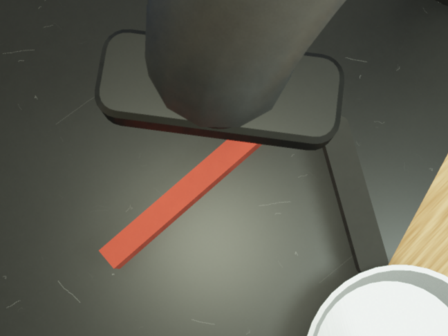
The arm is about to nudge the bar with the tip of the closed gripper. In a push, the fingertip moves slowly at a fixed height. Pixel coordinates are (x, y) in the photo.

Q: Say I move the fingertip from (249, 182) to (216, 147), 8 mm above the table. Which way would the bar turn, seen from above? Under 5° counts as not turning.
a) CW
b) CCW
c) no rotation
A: b
